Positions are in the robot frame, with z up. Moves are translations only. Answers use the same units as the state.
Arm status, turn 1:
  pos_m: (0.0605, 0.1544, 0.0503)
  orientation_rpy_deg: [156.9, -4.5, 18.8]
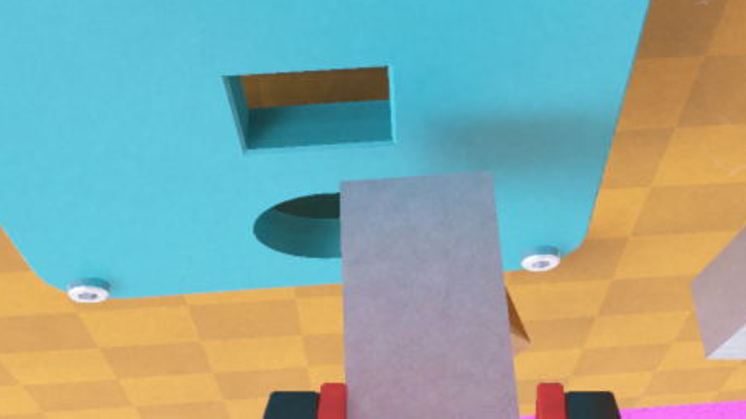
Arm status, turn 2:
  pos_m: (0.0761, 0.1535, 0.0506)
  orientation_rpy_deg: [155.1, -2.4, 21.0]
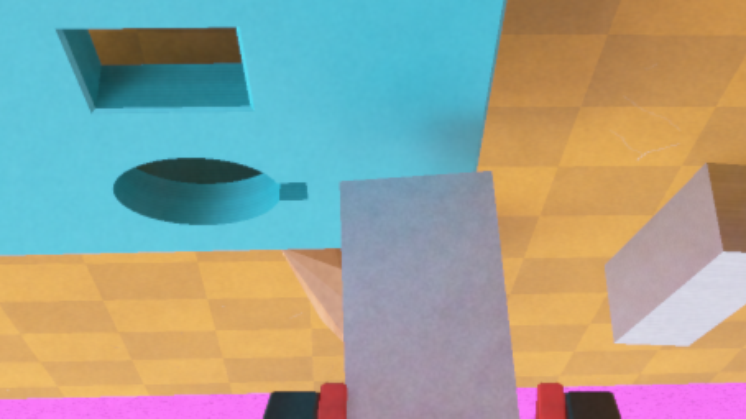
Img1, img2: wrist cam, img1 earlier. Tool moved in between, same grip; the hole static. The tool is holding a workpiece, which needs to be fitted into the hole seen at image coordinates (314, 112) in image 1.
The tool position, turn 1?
(0.0605, 0.1544, 0.0503)

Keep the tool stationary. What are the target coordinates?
(0.0761, 0.1535, 0.0506)
